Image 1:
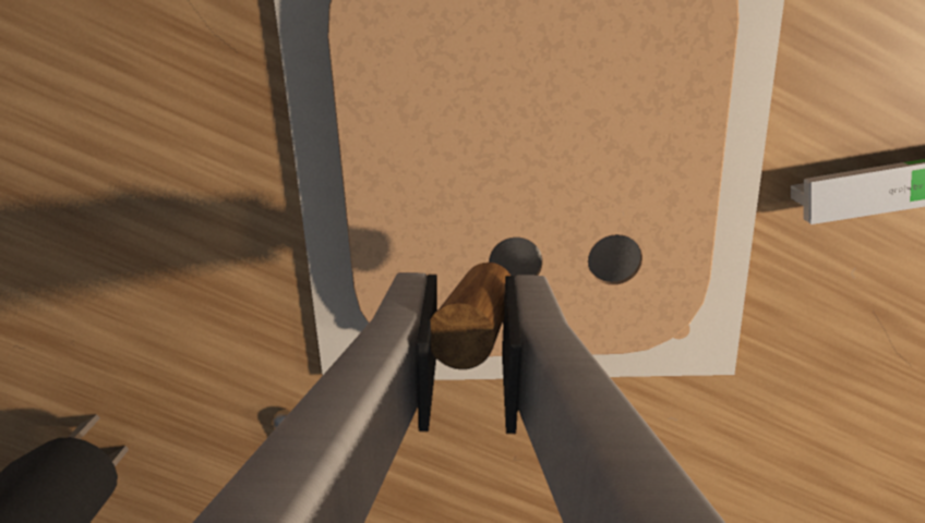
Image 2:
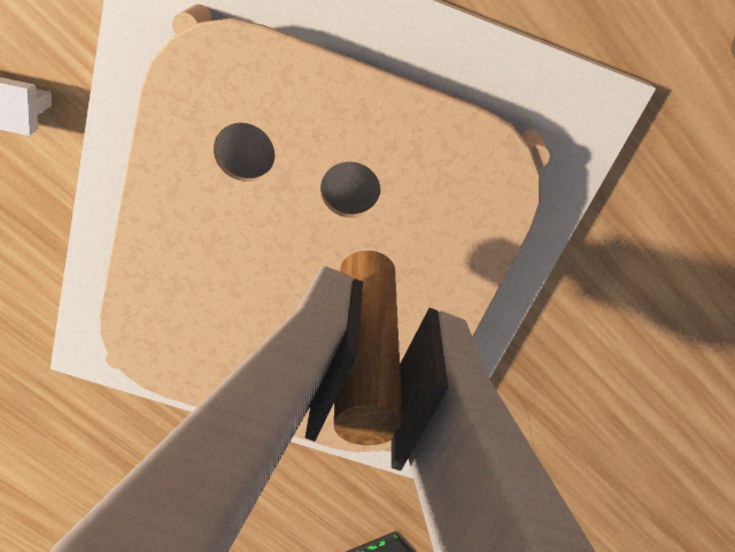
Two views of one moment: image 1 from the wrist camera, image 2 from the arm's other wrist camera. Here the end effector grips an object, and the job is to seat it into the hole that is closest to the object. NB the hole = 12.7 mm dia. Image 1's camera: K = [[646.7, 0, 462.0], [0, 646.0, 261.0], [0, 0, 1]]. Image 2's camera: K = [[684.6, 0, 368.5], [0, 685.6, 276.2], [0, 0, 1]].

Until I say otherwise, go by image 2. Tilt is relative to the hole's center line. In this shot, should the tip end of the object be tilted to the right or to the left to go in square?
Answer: It should be tilted to the right.
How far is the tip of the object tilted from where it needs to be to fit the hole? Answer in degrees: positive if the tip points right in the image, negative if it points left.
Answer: -5°
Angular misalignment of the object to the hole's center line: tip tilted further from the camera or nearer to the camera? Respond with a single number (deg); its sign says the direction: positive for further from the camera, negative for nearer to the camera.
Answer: -12
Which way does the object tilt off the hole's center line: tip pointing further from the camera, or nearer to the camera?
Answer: nearer
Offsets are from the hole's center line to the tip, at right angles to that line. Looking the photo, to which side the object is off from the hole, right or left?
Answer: Right
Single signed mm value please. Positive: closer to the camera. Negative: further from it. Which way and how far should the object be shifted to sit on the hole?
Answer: 5.2
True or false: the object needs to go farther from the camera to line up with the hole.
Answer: False
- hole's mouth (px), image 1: [515, 262]
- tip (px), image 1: [488, 287]
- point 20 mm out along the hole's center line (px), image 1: [520, 297]
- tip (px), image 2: [367, 271]
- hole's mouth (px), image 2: [350, 190]
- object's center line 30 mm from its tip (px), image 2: [368, 405]
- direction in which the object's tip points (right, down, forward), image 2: [0.00, -0.68, 0.74]
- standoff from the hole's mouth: 23.6 mm
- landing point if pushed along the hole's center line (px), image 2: [373, 217]
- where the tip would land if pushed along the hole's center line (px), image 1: [486, 247]
